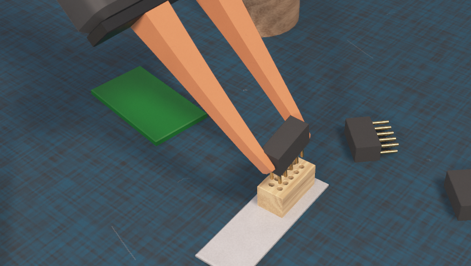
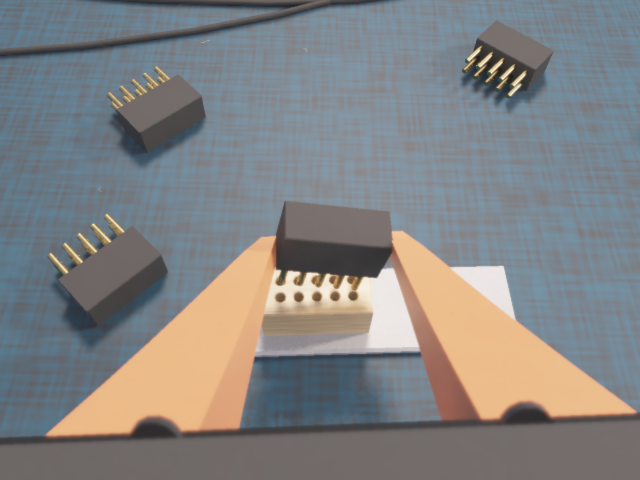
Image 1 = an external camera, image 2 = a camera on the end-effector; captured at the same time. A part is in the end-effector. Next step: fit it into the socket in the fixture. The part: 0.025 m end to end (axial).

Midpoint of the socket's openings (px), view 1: (286, 175)
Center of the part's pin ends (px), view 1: (287, 166)
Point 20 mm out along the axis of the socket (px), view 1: (287, 146)
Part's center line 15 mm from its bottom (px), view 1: (285, 149)
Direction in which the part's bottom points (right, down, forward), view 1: [0.11, 0.63, 0.77]
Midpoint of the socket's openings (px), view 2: (316, 288)
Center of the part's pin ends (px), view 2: (318, 276)
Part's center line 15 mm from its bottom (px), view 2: (330, 247)
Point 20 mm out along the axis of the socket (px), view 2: (317, 252)
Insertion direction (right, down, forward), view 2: [-0.03, 0.53, 0.85]
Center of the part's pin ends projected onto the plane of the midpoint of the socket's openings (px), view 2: (317, 287)
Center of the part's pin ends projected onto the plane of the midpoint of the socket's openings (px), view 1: (286, 175)
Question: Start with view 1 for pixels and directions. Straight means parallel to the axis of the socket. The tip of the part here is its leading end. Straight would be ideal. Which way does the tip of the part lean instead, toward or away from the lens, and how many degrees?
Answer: Away from the lens, 10.3°
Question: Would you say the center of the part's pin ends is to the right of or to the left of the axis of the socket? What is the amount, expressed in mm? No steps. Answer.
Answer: 0.1 mm right
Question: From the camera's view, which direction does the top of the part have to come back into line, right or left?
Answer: Right
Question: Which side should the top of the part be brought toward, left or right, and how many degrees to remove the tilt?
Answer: Right, 4.1°
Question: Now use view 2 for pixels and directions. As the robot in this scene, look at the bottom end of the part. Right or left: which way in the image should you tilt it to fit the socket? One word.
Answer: right
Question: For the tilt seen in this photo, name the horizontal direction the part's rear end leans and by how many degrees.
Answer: Right, 10.7°
